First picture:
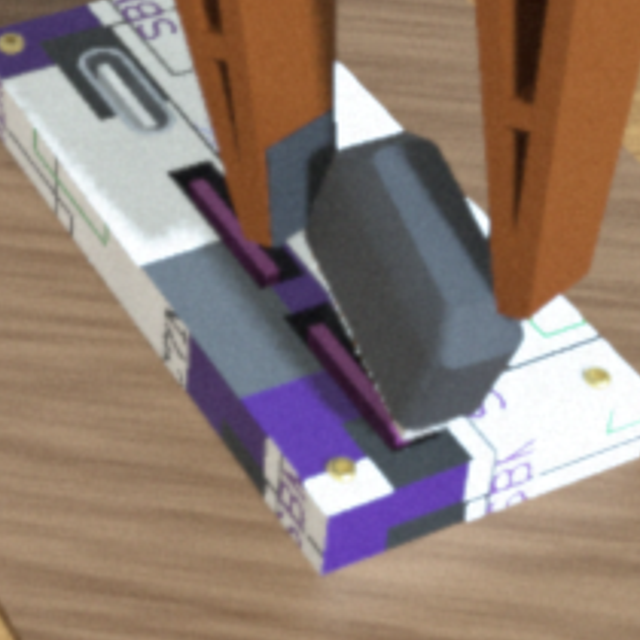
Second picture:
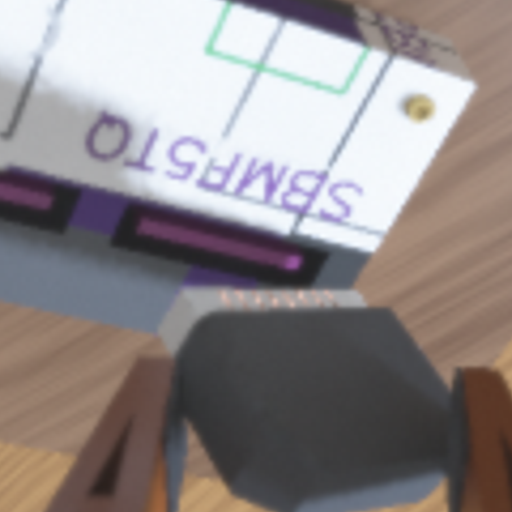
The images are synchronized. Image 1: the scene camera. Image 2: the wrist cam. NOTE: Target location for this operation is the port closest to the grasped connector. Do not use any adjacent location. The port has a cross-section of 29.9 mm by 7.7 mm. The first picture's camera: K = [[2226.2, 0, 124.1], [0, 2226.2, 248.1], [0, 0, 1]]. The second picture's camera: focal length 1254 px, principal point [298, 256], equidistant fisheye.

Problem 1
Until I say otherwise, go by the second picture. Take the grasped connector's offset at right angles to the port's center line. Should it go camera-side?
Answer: Yes.
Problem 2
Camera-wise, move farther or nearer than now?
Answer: Nearer
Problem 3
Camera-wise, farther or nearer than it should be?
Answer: Farther
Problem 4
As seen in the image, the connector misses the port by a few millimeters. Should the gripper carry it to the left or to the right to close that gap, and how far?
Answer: To the left, 3.1 mm
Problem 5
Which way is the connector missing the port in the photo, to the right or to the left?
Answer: It's missing it to the right.
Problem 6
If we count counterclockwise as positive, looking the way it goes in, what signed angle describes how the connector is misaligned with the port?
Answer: -3°
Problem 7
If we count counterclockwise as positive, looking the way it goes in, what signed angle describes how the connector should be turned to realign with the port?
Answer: 3°
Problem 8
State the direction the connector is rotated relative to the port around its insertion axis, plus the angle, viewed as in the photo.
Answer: clockwise, 3°
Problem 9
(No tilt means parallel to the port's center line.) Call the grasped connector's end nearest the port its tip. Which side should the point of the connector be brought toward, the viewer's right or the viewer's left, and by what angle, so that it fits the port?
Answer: The viewer's right, 16°
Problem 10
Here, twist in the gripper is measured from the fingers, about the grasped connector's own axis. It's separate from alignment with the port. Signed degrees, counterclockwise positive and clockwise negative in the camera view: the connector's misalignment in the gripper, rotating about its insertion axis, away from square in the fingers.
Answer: -31°
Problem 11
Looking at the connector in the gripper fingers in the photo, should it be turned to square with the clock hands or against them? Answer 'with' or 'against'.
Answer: against
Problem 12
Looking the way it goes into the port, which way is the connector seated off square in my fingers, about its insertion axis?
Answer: Clockwise
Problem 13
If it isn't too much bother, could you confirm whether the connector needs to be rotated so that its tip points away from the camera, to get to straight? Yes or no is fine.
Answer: Yes
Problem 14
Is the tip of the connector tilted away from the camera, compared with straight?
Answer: No
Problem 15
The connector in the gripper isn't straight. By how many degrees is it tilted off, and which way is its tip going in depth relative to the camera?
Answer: 12°, tip toward the camera
